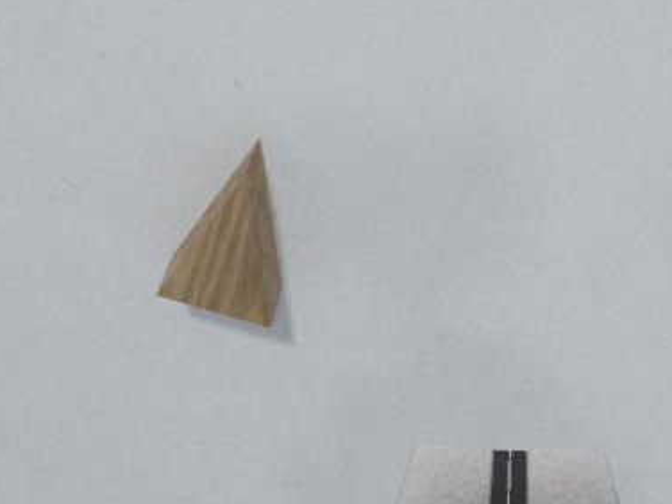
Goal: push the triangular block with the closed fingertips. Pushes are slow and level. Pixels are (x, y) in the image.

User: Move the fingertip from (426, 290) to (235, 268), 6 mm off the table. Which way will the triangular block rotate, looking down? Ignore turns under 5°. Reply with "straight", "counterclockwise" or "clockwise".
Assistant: clockwise
